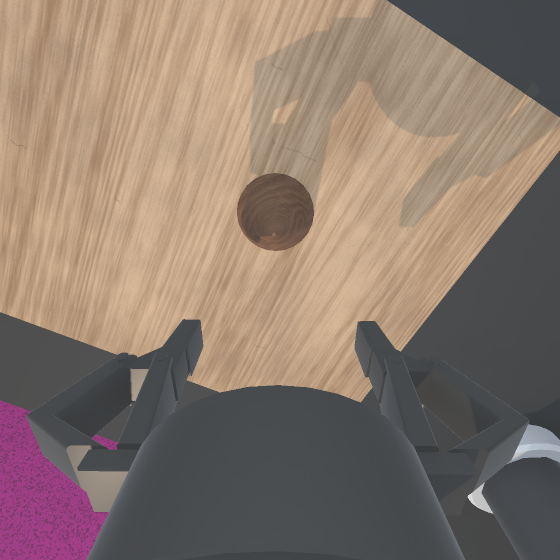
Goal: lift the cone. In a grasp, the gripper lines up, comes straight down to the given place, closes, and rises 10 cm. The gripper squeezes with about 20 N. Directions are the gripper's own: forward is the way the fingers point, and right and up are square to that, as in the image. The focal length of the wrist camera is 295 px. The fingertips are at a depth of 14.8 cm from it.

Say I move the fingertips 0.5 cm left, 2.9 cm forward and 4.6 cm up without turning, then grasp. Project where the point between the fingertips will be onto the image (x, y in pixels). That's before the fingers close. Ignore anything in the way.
(271, 228)

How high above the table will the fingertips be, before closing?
2.3 cm

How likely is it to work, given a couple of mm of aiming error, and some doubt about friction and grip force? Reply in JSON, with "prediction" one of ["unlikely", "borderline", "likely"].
{"prediction": "likely"}
